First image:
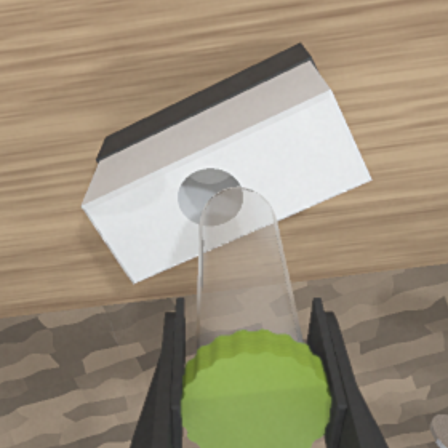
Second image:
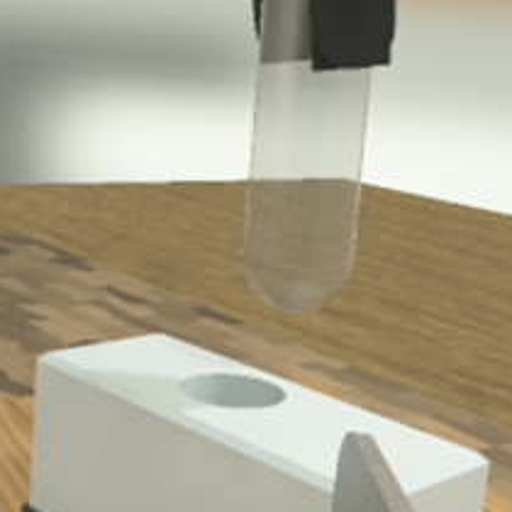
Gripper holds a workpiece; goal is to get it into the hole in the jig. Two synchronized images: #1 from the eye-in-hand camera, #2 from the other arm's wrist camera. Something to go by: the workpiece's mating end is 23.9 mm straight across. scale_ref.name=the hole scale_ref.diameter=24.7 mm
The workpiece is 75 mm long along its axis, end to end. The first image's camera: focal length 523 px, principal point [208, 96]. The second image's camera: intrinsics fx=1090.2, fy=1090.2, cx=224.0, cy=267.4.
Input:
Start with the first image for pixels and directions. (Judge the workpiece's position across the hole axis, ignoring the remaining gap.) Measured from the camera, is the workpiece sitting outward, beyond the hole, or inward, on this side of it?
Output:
Inward
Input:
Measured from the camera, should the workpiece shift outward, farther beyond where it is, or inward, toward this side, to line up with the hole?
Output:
Outward
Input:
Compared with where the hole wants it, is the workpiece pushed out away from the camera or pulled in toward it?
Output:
Pulled in
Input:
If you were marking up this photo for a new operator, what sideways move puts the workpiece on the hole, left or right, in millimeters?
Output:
Left, 8.8 mm
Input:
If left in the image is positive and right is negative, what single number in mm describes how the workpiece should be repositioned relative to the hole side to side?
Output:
+8.8 mm
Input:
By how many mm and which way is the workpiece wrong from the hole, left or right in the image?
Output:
8.8 mm right
